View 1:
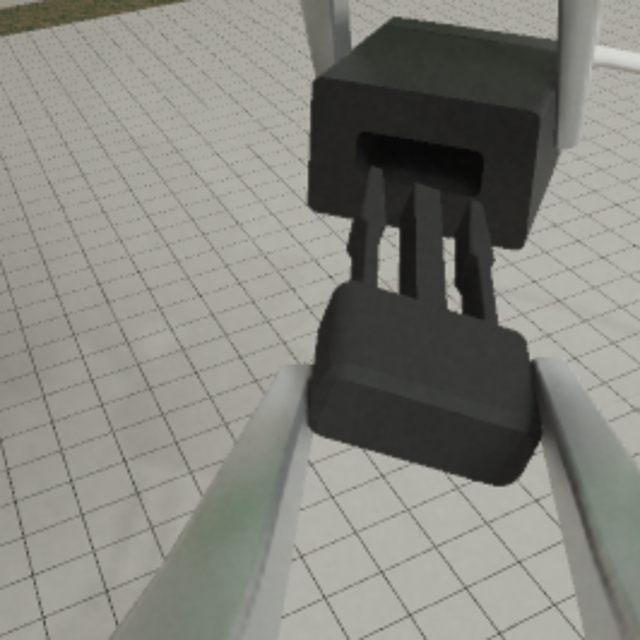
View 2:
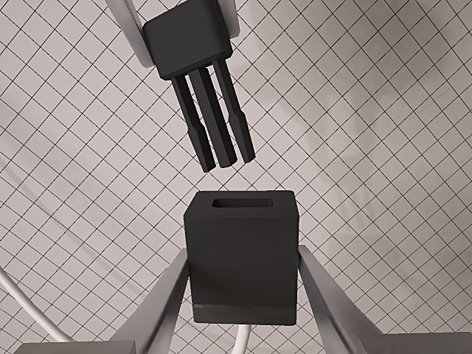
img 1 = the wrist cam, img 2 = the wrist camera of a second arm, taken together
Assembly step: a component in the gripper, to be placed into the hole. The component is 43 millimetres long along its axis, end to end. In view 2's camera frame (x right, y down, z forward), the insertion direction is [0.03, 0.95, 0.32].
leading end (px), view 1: (419, 202)
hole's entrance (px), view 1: (418, 164)
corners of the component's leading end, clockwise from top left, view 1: (370, 165), (483, 203), (466, 238), (355, 202)
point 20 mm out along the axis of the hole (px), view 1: (373, 224)
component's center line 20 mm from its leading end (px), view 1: (421, 291)
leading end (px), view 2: (229, 165)
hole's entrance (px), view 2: (242, 202)
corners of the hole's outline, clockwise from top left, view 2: (214, 198), (272, 198), (273, 207), (210, 207)
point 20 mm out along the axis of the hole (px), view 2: (240, 136)
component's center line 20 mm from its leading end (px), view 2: (206, 96)
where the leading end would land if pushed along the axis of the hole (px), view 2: (231, 202)
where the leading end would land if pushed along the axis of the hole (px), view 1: (442, 169)

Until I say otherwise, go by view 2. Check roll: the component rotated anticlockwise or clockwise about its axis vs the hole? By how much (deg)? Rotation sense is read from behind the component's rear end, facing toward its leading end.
17.1° clockwise

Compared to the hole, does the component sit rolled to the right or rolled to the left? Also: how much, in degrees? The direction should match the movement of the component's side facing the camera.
17.1° left

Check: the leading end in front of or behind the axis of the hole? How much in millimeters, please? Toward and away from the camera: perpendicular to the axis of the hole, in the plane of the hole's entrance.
0.5 mm behind

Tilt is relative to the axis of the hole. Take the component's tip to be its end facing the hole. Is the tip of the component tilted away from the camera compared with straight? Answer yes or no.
no

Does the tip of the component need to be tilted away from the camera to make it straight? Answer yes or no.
yes

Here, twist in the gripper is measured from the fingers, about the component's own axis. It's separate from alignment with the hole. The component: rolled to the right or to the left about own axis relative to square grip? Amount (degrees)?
22.4° left

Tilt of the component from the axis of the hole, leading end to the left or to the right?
right

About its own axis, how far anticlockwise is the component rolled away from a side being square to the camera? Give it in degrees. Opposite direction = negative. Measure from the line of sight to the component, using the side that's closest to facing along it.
-27.7

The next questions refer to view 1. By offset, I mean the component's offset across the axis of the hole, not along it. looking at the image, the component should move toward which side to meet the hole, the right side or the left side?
the left side
